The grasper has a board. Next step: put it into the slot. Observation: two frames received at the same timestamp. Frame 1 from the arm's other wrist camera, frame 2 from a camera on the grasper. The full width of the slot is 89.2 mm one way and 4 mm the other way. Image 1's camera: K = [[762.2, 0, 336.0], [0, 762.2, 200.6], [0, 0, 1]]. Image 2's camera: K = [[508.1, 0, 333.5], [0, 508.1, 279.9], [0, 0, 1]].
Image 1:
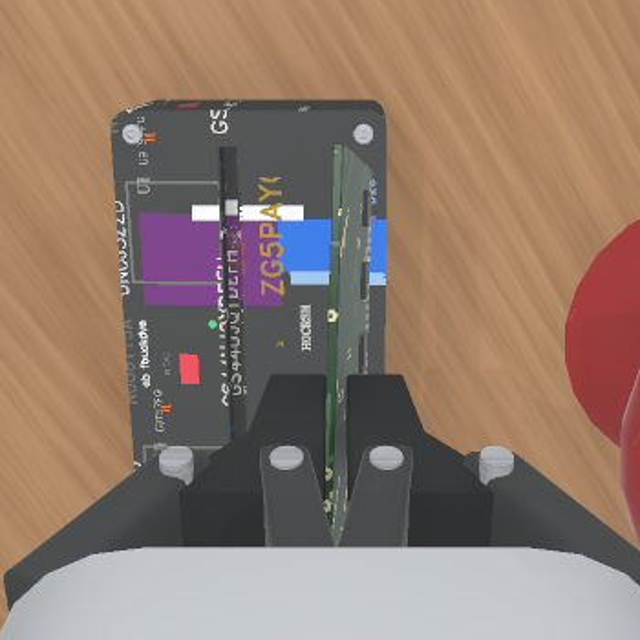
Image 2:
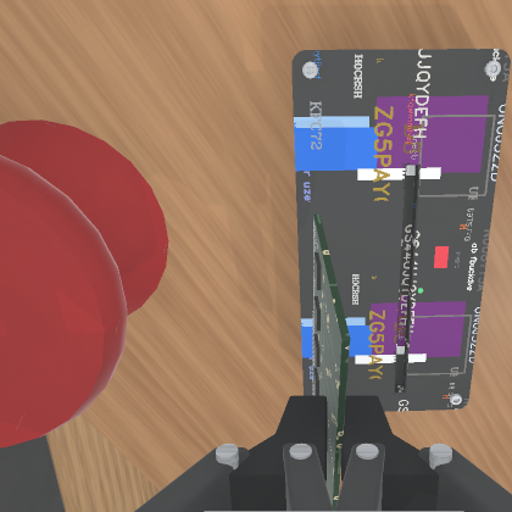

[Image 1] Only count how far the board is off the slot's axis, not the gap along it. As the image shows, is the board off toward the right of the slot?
Yes
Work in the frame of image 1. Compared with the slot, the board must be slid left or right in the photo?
Left
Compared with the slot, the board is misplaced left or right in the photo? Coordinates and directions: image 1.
Right
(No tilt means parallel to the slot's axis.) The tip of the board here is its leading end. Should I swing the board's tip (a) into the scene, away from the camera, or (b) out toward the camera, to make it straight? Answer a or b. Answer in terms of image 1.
b
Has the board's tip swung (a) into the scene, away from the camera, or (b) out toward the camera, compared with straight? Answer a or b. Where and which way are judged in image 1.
a
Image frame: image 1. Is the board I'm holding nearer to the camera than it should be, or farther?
It's nearer than it should be.
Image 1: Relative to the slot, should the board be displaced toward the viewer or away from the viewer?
Away from the viewer
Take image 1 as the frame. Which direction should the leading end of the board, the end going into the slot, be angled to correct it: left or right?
left
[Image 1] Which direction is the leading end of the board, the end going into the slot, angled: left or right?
right
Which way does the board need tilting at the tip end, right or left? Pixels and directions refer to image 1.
Left
